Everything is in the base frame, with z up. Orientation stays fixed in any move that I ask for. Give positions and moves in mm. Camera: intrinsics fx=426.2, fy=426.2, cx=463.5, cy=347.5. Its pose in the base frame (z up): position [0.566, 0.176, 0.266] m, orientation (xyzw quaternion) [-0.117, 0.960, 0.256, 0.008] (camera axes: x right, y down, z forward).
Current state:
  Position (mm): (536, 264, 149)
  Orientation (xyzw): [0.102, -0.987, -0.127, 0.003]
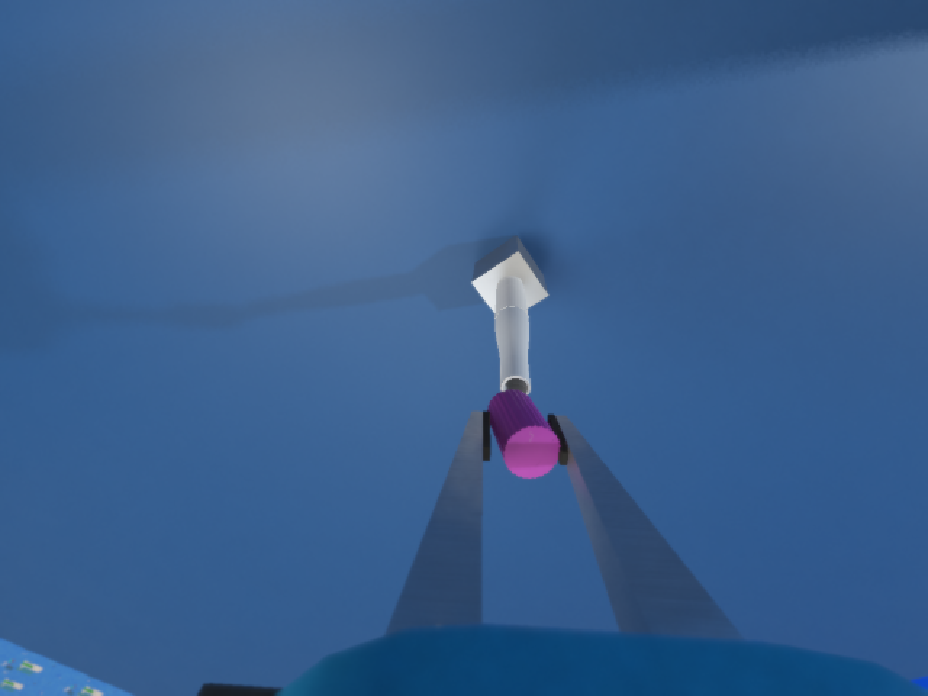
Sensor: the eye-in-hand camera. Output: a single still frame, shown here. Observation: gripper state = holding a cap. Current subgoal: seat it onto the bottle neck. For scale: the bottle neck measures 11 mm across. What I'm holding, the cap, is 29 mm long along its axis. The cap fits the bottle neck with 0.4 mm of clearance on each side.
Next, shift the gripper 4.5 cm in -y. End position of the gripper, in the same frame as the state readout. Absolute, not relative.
(536, 219, 149)
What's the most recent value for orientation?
[0.102, -0.987, -0.127, 0.003]
